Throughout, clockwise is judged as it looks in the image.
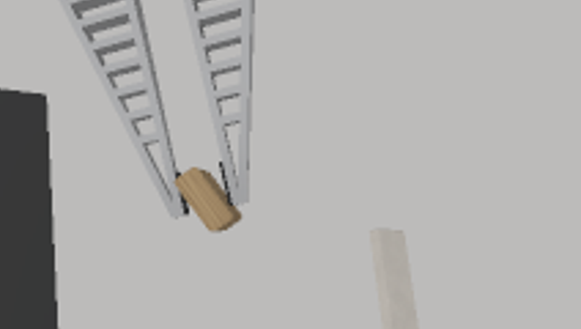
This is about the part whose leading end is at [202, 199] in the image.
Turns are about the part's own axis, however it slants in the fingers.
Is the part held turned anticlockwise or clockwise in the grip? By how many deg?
23 deg anticlockwise
